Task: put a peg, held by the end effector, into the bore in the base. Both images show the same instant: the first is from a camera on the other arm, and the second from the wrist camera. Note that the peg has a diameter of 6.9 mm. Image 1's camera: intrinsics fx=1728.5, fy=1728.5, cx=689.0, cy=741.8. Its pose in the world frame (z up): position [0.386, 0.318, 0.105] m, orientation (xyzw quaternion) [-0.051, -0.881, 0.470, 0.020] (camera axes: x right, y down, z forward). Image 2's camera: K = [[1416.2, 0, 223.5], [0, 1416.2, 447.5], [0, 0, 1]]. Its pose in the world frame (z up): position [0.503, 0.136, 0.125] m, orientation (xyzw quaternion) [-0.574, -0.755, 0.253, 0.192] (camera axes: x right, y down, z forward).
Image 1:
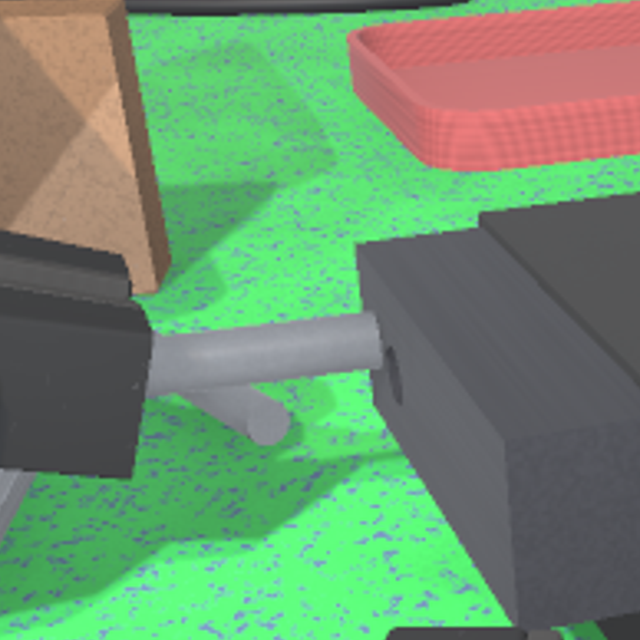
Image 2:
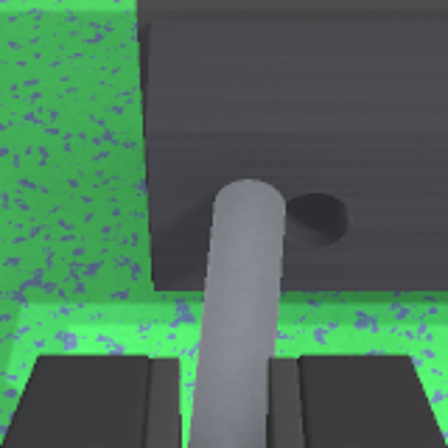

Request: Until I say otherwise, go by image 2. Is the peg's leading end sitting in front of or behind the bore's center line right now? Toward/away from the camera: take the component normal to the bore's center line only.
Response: In front

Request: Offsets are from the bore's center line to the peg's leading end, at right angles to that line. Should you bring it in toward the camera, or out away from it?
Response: Out away from it
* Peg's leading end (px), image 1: (376, 339)
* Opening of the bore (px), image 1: (394, 375)
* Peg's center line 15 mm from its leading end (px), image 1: (253, 354)
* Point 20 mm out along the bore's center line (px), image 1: (228, 401)
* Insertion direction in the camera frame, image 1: [0.93, -0.22, 0.30]
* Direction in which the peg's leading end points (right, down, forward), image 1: [0.95, -0.18, 0.24]
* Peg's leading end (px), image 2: (249, 206)
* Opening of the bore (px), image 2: (313, 221)
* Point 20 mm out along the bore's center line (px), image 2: (322, 375)
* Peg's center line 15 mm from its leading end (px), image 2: (239, 320)
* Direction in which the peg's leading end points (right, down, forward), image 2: [0.07, -0.80, 0.60]
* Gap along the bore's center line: 0 mm
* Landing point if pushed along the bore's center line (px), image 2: (249, 203)
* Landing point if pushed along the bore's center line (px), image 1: (380, 339)
